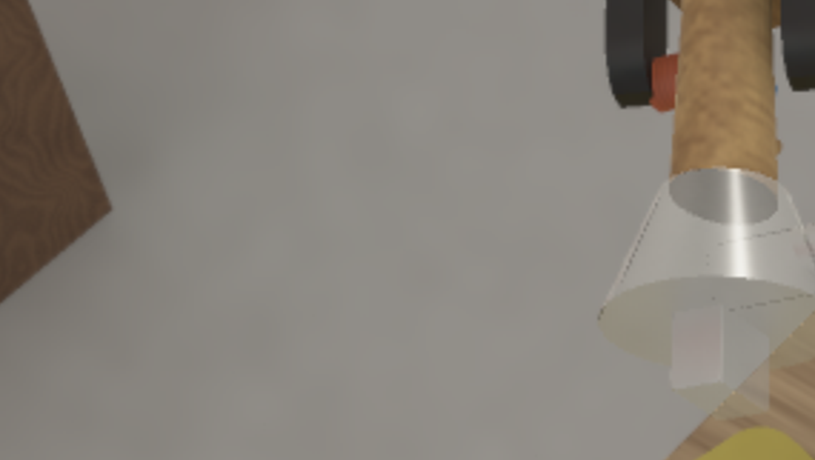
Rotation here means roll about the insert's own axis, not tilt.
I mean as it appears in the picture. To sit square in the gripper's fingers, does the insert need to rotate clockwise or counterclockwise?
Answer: Clockwise
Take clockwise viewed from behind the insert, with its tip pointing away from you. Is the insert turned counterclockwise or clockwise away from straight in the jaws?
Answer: Clockwise
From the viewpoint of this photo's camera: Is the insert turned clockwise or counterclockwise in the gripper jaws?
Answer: Counterclockwise
